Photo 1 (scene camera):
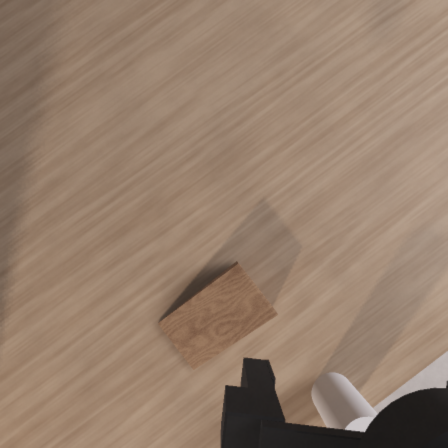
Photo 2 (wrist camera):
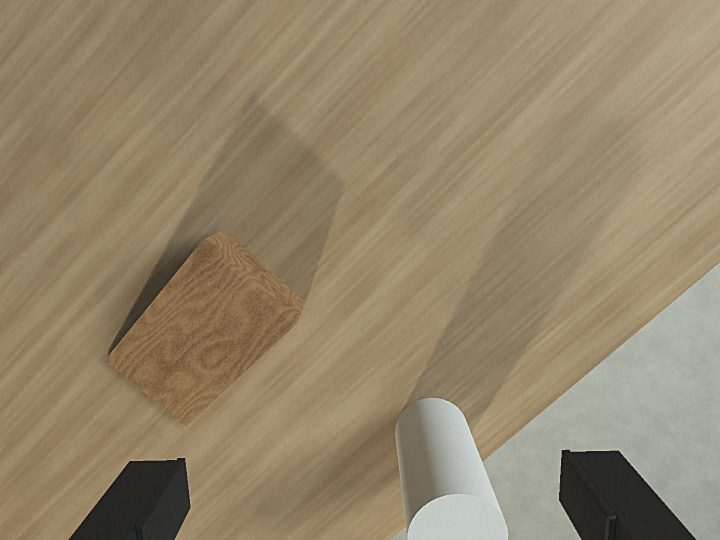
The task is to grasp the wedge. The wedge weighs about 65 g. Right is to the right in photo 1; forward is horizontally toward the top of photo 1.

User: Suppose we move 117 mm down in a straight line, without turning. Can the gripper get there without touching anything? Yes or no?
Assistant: No
